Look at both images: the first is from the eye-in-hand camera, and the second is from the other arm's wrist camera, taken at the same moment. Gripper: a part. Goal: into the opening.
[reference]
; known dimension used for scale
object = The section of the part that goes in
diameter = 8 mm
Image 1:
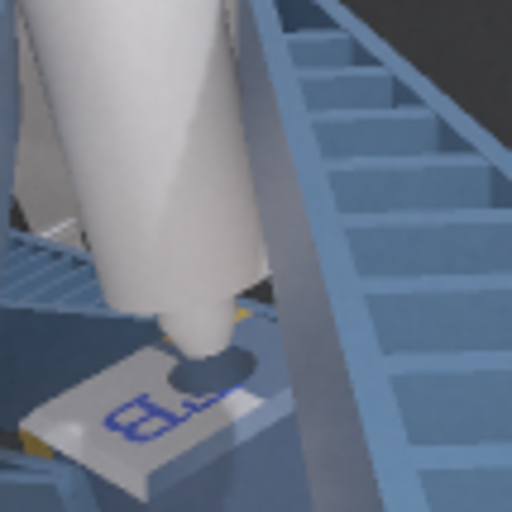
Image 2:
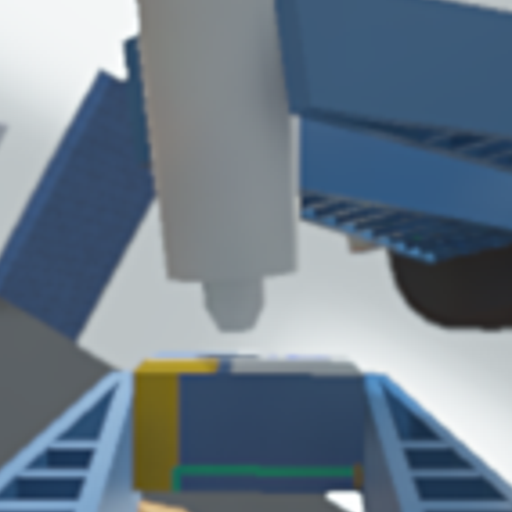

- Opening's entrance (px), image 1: x=212, y=370
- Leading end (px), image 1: x=206, y=348
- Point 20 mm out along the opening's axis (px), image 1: x=167, y=189
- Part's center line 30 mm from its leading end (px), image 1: x=136, y=58
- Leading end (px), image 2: x=236, y=330
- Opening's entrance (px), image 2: x=230, y=356
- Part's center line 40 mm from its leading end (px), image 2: x=215, y=13
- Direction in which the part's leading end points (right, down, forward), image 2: [0.07, 0.99, 0.15]
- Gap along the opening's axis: 3.3 mm
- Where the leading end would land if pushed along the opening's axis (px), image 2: x=236, y=355
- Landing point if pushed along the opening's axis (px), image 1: x=213, y=377
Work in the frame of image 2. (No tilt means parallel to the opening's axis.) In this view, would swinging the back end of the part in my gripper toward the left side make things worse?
Yes
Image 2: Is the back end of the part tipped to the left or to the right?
left
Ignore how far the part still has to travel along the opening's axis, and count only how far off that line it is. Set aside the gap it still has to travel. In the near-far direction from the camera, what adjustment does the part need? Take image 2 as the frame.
Move it nearer the camera.
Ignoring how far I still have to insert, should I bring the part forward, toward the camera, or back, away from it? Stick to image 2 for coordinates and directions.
I should bring it forward.
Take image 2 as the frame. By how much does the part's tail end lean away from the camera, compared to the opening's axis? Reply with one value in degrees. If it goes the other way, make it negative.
-6
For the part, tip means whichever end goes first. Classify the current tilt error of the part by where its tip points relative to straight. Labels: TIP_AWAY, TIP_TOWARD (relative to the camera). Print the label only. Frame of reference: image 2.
TIP_AWAY
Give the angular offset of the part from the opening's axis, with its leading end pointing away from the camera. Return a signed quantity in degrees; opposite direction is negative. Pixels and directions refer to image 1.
-7
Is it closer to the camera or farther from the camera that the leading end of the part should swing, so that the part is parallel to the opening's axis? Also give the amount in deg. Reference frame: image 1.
Farther, 7°
